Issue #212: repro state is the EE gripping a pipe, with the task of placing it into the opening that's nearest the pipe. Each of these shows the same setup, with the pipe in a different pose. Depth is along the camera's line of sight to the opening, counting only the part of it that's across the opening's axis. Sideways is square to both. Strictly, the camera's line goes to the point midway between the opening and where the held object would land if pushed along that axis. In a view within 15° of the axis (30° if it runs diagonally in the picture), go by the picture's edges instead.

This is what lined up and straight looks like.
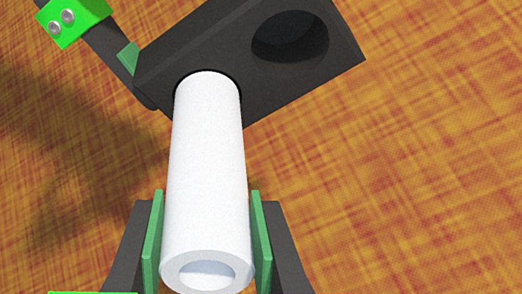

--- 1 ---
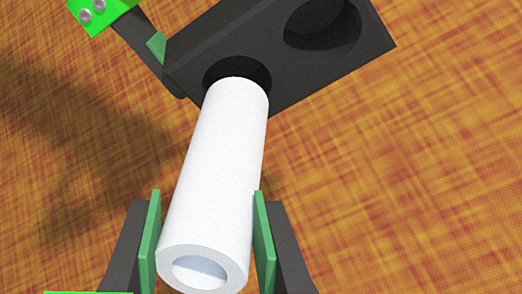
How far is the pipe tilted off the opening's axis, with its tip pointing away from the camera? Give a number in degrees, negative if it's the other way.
3
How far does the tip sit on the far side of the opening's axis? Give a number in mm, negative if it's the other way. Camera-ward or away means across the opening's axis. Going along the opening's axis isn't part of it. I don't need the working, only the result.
5
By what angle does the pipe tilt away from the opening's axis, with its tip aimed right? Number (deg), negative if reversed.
10
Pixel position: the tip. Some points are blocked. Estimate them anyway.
[236, 104]
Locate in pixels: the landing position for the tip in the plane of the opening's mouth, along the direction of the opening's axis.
[235, 96]

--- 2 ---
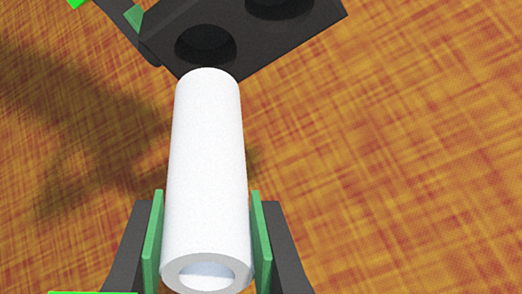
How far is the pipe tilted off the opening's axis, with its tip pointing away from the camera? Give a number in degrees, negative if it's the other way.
-1
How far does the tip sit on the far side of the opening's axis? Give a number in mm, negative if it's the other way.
2
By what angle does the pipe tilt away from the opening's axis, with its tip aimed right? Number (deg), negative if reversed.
0
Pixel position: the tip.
[207, 94]
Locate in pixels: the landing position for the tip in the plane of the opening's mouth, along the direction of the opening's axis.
[207, 56]

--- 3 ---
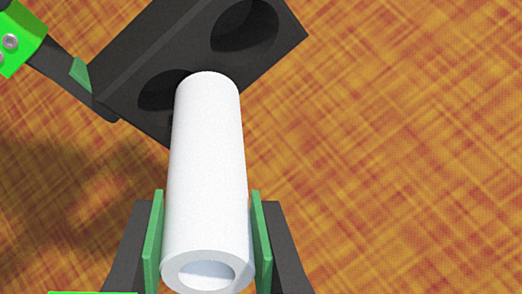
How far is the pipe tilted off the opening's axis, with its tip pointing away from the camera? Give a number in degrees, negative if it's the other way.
8
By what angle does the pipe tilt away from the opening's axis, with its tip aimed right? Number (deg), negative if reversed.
18
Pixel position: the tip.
[206, 98]
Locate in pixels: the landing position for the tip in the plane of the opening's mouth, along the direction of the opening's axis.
[203, 92]
